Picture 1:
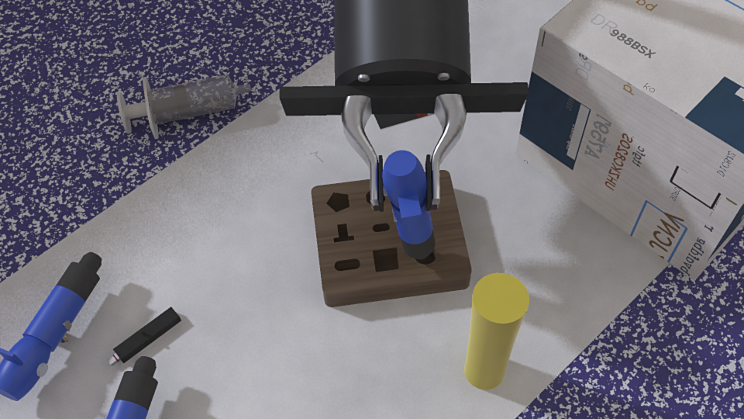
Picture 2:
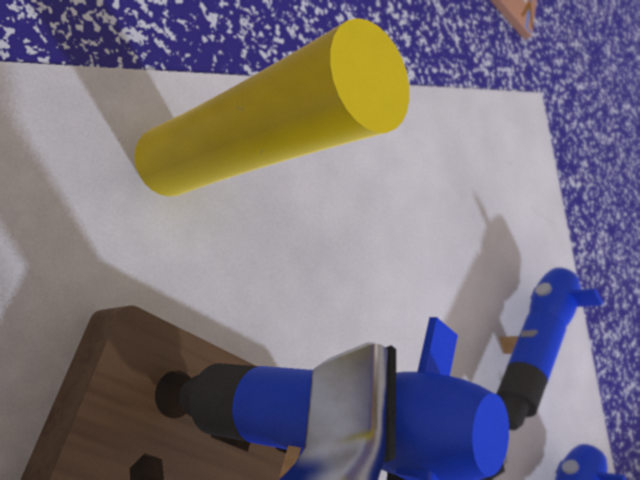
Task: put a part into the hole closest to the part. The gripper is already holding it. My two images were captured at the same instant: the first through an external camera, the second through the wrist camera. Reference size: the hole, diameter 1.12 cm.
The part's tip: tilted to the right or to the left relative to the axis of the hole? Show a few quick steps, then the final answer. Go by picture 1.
Tip at x=420, y=253
50 mm back along its center line: x=408, y=198
If it were straight, that would be at x=423, y=197
The difference has a component of 14.7 px to the left
At about 2.24 px/mm, that's 14.7 / 2.24 = 6.6 mm
Its rear end leans asin(6.6 / 50) = 8° that way, so its tip points to the right
Answer: right
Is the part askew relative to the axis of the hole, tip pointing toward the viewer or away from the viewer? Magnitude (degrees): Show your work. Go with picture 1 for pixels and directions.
If it were straight, the part would be seen about 30° from end-on
It's seen about 30° from end-on
Its rear end leans 30 - 30 = 0°
Answer: 0°
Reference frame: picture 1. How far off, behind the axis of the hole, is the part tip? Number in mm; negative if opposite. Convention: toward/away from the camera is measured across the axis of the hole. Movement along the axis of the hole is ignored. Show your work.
Picture 1: tip at x=420, y=253, hole at x=425, y=254
Picture 2: tip at x=191, y=395, hole at x=175, y=394
Let g be the gap along the axis, d the offset away from picture 1's camera, and s the offset to the right in picture 1
s ≈ -2.2 mm
In picture 1 it looks 0.5 mm out along the axis: 0.5 g + 0.87 d = 0.5
In picture 2 it looks 3.6 mm out along the axis: 0.52 g - 0.42 d - 0.74 s = 3.6
Solving: g = 2.9 mm, d = -1.1 mm
Answer: -1.1
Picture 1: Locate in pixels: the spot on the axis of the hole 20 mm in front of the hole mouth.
x=426, y=233
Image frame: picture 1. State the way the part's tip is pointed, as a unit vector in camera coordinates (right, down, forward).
[0.16, 0.53, 0.83]
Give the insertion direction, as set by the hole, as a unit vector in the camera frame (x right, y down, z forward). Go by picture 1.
[0.03, 0.54, 0.84]
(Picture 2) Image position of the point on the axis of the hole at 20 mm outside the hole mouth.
x=224, y=396
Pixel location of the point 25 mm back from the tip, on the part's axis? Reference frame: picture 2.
x=266, y=405
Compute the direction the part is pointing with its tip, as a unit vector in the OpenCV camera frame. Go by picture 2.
[-0.76, 0.06, 0.64]
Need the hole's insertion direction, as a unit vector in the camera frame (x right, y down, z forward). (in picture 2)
[-0.68, 0.14, 0.72]
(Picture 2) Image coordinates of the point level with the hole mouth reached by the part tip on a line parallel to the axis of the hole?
x=184, y=395
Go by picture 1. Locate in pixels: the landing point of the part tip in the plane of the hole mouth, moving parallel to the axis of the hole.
x=420, y=256
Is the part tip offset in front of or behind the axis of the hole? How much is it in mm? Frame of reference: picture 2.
2.4 mm behind
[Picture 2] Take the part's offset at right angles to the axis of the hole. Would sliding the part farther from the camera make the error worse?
Yes
